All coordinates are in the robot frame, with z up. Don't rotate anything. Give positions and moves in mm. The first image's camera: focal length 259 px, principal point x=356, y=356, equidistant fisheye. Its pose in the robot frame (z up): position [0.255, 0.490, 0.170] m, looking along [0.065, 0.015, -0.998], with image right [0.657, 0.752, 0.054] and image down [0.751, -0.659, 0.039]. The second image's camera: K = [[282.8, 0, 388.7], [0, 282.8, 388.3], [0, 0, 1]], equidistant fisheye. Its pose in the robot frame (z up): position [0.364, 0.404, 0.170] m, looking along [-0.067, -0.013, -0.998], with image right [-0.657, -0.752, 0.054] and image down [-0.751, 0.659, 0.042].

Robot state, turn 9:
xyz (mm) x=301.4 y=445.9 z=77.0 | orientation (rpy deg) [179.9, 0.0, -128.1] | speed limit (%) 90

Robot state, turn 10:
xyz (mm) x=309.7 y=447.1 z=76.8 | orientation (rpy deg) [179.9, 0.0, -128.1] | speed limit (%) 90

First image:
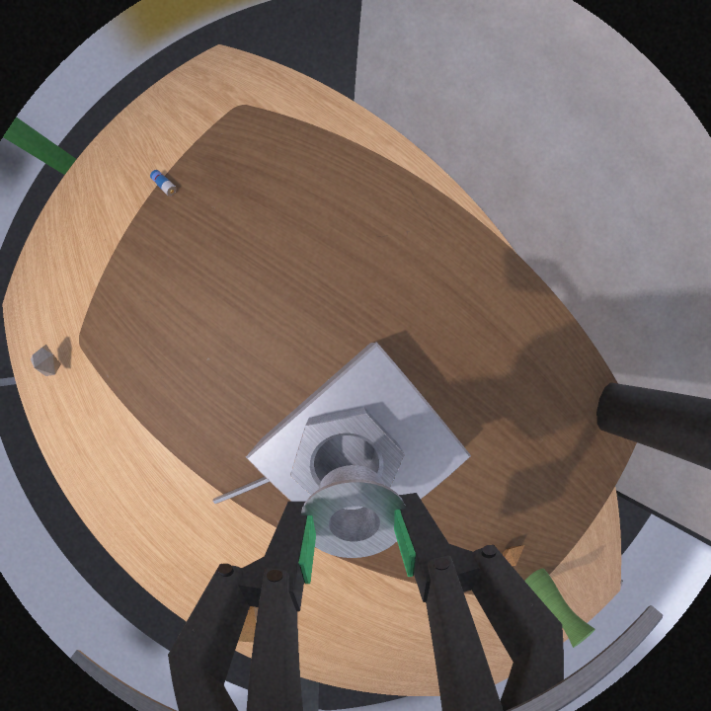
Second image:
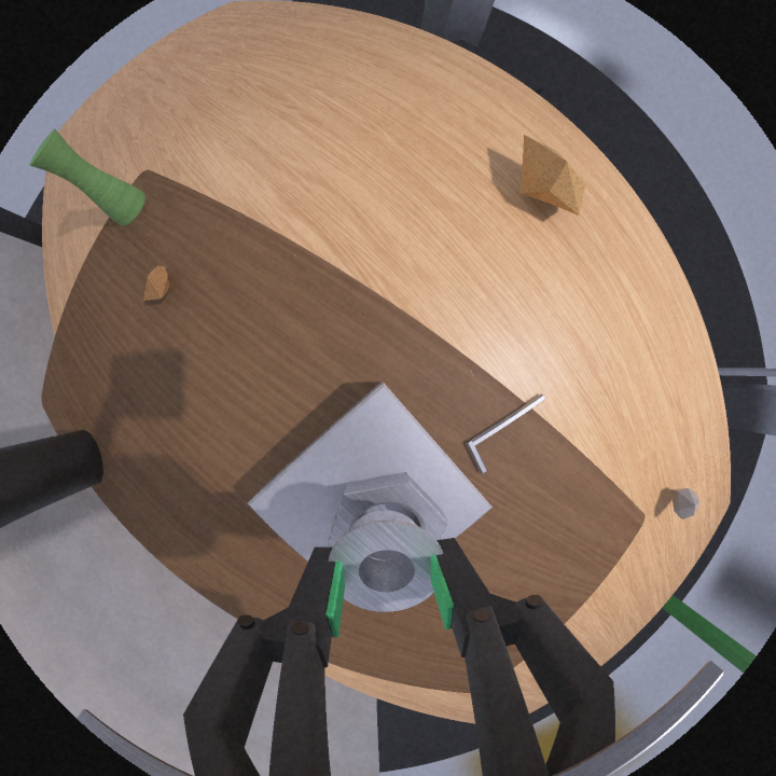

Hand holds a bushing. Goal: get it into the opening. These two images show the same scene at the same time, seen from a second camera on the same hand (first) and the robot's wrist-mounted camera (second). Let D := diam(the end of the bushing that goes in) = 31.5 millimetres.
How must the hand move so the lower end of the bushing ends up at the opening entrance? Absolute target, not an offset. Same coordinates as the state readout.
x=303.5 y=449.8 z=61.1
